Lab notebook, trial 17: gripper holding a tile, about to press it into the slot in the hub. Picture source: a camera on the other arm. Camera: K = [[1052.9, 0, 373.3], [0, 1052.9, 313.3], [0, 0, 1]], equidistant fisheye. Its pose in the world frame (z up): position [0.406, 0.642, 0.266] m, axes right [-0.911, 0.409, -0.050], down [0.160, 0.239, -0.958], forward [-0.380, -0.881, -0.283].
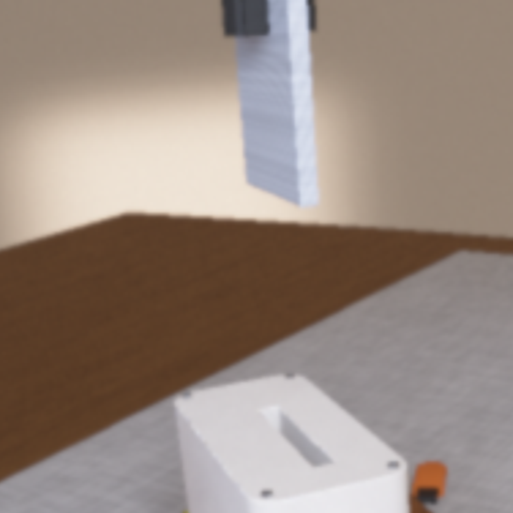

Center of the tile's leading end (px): [279, 193]
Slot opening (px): [294, 434]
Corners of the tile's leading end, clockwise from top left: [245, 184], [260, 182], [318, 205], [300, 207]
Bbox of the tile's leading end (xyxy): [245, 182, 318, 207]
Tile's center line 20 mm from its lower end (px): [274, 129]
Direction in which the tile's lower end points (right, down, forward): [0.05, 0.96, 0.28]
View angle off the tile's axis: 80 deg
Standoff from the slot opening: 80 mm
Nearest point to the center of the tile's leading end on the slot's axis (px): [276, 192]

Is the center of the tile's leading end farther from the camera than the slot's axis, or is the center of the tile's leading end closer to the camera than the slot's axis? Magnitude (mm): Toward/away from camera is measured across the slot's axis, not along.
Can't tell exactly from this view: probably between 5 mm closer and 5 mm farther. I'd look again from closer, or from another side.

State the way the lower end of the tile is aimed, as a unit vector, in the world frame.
[0.00, 0.00, -1.00]

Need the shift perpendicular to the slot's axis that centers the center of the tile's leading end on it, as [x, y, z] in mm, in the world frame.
[0.1, -2.6, 0.0]

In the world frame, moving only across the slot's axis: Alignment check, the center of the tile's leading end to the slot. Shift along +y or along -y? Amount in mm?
3 mm -y

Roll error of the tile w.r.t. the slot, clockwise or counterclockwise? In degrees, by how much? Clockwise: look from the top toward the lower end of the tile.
0 deg
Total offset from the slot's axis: 3 mm
